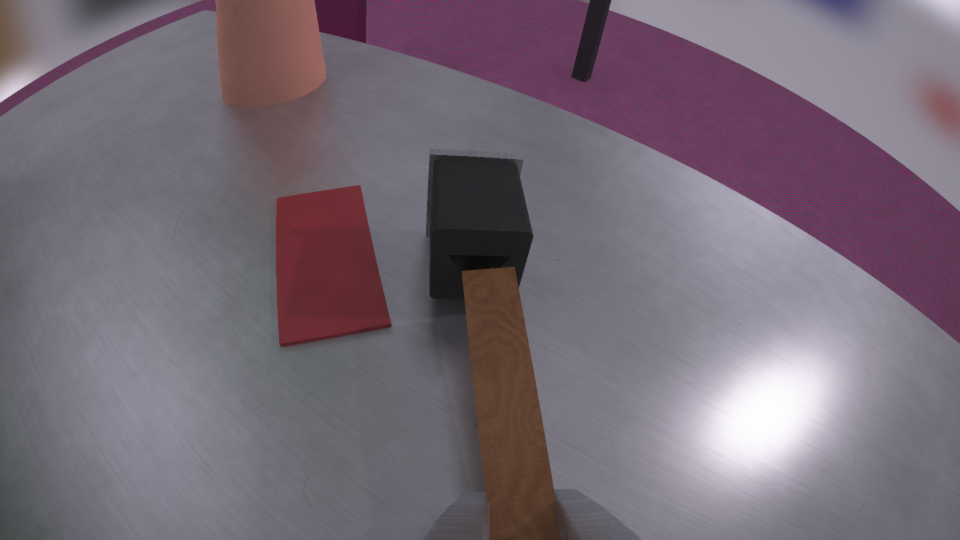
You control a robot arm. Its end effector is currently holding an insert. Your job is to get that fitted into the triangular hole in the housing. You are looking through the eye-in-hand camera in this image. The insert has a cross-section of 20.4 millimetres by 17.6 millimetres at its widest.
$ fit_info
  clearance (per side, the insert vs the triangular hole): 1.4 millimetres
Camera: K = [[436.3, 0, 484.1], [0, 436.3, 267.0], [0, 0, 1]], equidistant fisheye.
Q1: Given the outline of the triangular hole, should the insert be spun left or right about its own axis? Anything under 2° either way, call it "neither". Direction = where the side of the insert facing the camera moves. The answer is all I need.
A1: right

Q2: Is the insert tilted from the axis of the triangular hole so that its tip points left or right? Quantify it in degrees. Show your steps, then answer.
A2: Tip at [488, 277]
50 mm back along its center line: [505, 398]
If it were straight, that would be at [500, 394]
The difference has a component of 4.4 px right
At about 3.03 px/mm, that's 4.4 / 3.03 = 1.5 mm
Its tail end leans asin(1.5 / 50) = 2° that way, so its tip points left
Final answer: left, 2°

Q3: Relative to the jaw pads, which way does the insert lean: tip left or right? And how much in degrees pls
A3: left, 6°

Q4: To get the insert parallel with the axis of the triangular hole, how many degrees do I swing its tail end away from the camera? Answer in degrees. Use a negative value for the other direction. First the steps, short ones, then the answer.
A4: Tip at [488, 277]
50 mm back along its center line: [505, 398]
If it were straight, that would be at [500, 394]
The difference has a component of 5.2 px away from the camera
At about 1.22 px/mm, that's 5.2 / 1.22 = 4.3 mm
Its tail end leans asin(4.3 / 50) = 5° that way, so its tip points toward the camera
Final answer: -5

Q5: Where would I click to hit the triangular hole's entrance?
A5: [478, 268]

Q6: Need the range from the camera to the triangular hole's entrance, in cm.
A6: 17.4 cm

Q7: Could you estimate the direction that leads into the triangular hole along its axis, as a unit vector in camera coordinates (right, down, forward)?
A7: [-0.08, -0.75, 0.66]

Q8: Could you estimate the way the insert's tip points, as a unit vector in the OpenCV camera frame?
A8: [-0.11, -0.80, 0.59]

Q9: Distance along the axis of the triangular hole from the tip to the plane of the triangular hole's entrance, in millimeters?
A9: 5.3 mm

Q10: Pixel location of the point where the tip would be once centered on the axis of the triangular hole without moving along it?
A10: [479, 278]

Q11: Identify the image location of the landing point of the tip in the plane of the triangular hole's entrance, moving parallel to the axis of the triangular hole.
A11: [486, 267]

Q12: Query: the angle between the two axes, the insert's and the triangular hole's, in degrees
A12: 5°
